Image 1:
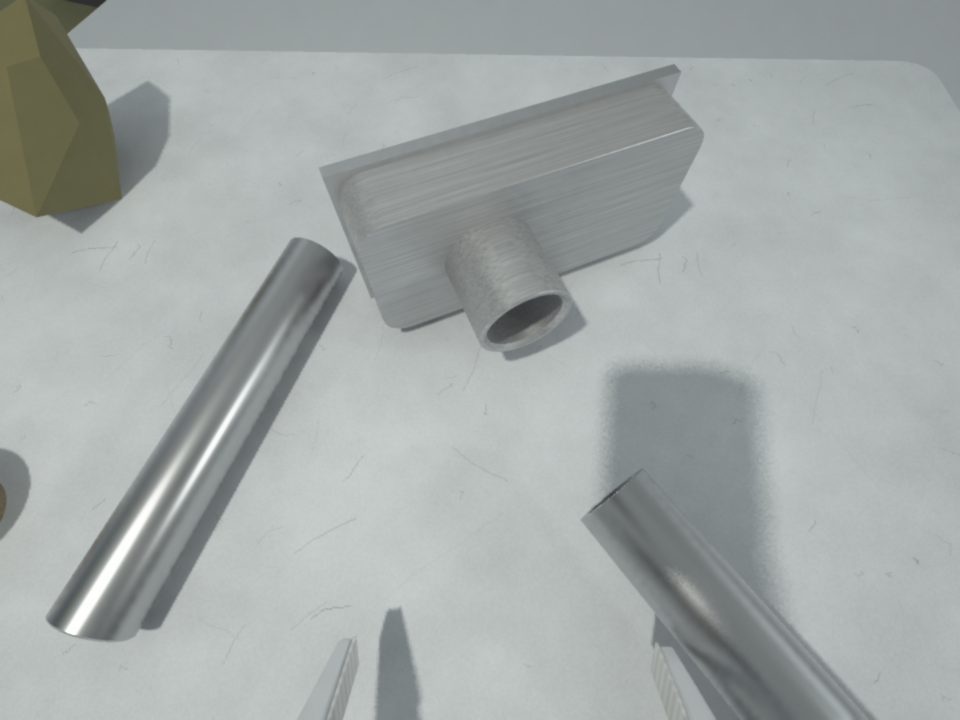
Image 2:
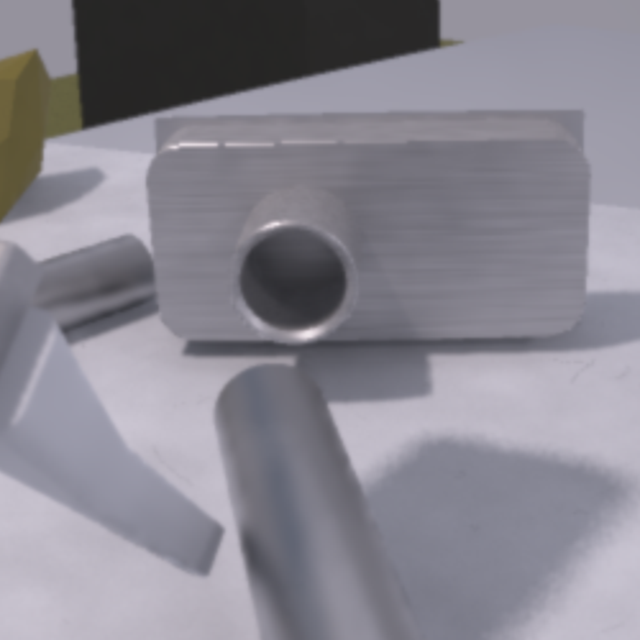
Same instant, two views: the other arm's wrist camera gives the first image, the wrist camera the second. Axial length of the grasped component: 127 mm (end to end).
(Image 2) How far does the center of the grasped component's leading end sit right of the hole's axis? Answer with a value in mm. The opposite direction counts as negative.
+1.4
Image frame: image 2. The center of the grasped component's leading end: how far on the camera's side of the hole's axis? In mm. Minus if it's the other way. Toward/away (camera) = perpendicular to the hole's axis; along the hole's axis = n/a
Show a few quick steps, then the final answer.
Image 2: tip at [270, 414], hole at [292, 284]
Image 1: tip at [611, 494], hole at [526, 324]
Let g be the gap along the axis, d the offset away from image 2's camera, and s the offset to the right in image 2
s ≈ 1.4 mm
In image 2 it looks 24.3 mm out along the axis: 0.38 g + 0.92 d - 0.01 s = 24.3
In image 1 it looks 49.3 mm out along the axis: 0.91 g + 0.35 d + 0.22 s = 49.3
Solving: g = 51.9 mm, d = 5.0 mm
=> -5.0
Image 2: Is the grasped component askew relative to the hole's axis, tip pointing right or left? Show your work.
Tip at [270, 414]
50 mm back along its center line: [319, 571]
If it were straight, that would be at [235, 575]
The difference has a component of 81.2 px right
At about 6.85 px/mm, that's 81.2 / 6.85 = 11.9 mm
Its rear end leans asin(11.9 / 50) = 14° that way, so its tip points left
=> left
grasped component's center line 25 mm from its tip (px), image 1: [683, 579]
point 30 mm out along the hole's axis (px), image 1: [575, 413]
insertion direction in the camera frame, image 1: [-0.39, -0.83, 0.39]
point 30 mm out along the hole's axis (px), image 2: [279, 340]
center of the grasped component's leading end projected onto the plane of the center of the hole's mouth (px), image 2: [294, 305]
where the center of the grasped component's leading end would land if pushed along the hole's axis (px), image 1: [525, 332]
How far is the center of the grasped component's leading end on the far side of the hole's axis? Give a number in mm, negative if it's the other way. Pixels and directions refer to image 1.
+4.9
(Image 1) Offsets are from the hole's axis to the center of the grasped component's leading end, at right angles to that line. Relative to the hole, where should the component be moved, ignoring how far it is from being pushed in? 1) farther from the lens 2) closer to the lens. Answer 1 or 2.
2
